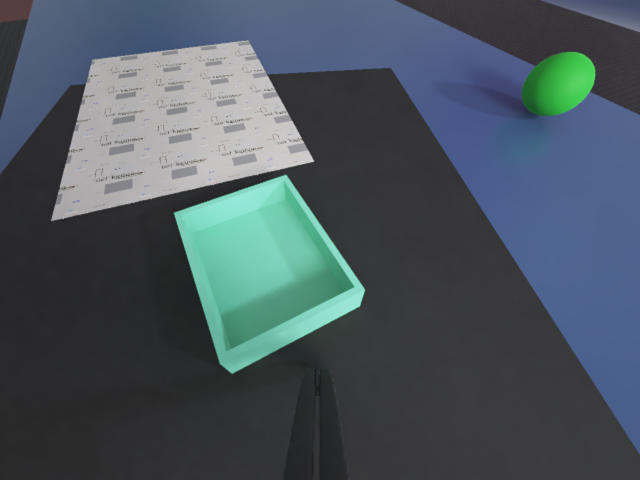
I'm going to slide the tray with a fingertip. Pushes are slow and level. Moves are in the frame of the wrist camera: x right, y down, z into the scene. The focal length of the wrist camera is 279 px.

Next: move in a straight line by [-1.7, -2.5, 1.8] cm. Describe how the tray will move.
It slides along with almost no turn.

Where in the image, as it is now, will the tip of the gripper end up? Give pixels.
[289, 316]

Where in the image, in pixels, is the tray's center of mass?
[264, 261]
